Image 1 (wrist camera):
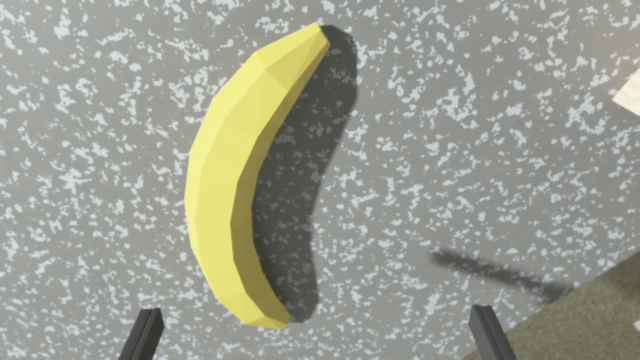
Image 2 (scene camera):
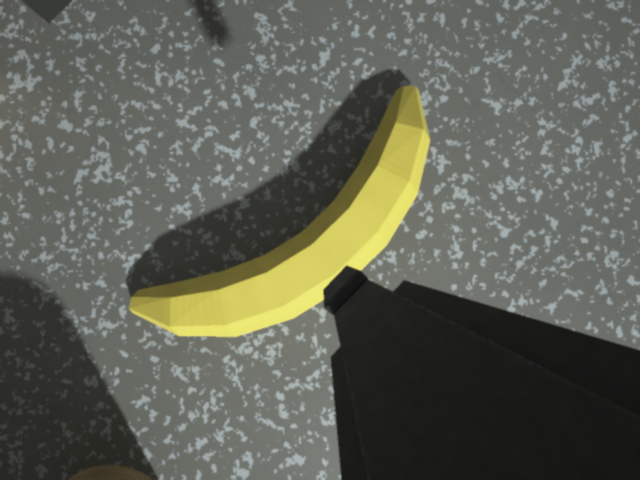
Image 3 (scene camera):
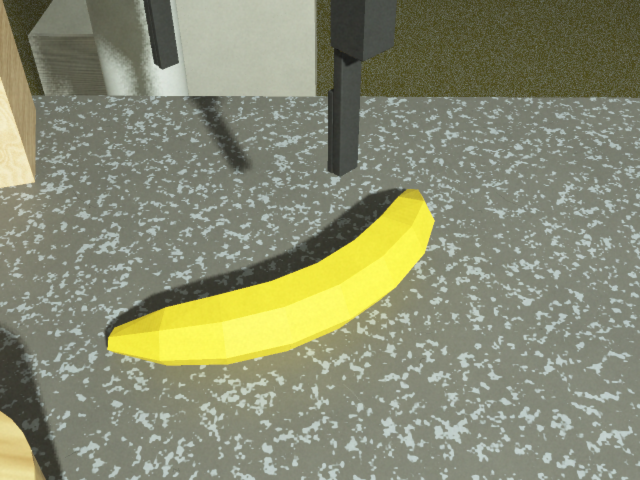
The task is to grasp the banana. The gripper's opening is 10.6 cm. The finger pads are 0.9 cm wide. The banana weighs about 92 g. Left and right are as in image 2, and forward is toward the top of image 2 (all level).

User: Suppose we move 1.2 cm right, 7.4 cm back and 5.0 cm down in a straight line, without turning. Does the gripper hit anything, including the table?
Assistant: No
